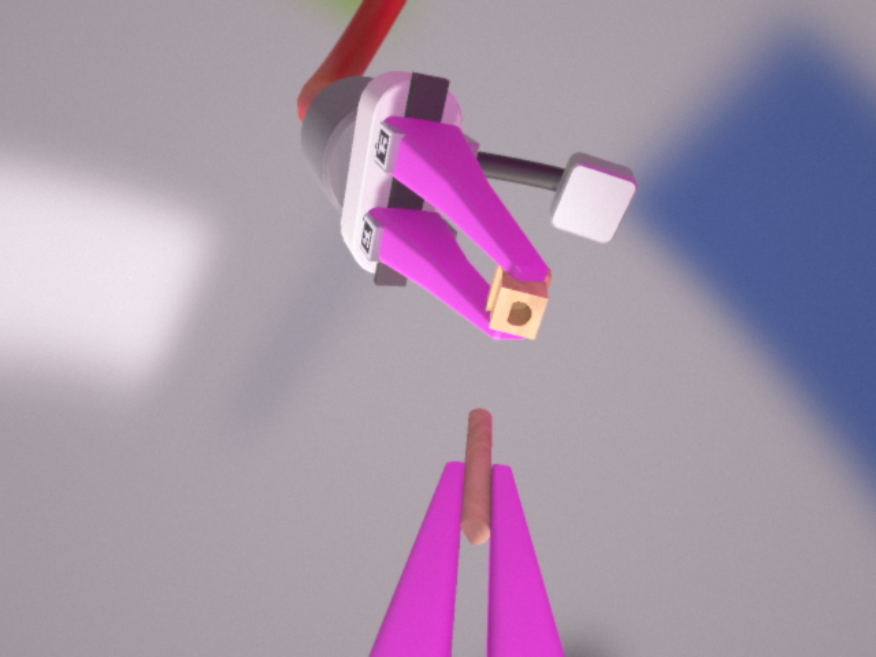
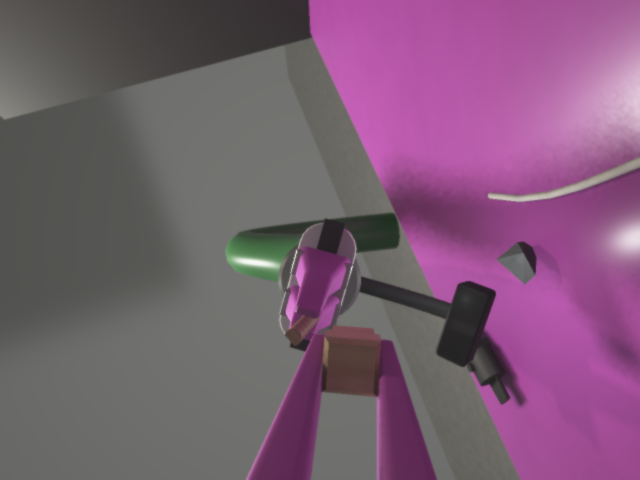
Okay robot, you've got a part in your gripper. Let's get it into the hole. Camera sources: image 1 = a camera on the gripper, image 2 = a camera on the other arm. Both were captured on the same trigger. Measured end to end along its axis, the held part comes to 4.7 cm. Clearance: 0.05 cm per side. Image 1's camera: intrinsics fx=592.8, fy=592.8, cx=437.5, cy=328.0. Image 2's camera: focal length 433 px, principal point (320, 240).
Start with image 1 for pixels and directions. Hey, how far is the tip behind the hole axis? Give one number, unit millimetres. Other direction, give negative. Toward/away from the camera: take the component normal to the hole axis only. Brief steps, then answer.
Image 1: tip at (479, 418), hole at (518, 313)
Image 2: tip at (293, 337), hole at (352, 346)
Let g be the gap along the axis, d the offset away from image 1's camera, and s the offset to the right in image 1
s ≈ -10.4 mm
In image 1 it looks 30.7 mm out along the axis: 0.44 g + 0.9 d + 0.06 s = 30.7
In image 2 it looks -25.1 mm across the axis (right is positive): -0.97 d + 0.23 s = -25.1
Solving: g = 23.3 mm, d = 23.4 mm
=> 23.4
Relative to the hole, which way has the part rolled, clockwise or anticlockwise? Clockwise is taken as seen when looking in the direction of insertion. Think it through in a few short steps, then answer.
Across its tip, its midline runs from (470, 422) to (488, 415)
Matched to the hole, that would run from (470, 416) to (489, 421)
So it's rolled about 40° anticlockwise
=> Anticlockwise
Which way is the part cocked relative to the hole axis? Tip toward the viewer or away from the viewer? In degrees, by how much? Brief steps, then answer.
If it were straight, the part would be seen about 36° from end-on
It's seen about 32° from end-on
Its back end leans 36 - 32 = 4° toward the viewer, so its tip points away from the viewer
=> 4 deg away
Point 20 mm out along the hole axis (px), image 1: (518, 345)
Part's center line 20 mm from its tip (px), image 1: (477, 459)
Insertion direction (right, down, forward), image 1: [0.11, -0.46, 0.88]
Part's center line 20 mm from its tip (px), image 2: (302, 326)
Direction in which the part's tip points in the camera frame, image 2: [-0.17, 0.02, -0.99]
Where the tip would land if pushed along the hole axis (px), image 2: (283, 353)
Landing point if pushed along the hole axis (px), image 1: (483, 376)
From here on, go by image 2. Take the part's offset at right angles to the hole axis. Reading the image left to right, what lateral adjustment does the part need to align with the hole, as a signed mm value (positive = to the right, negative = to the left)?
+23.0 mm
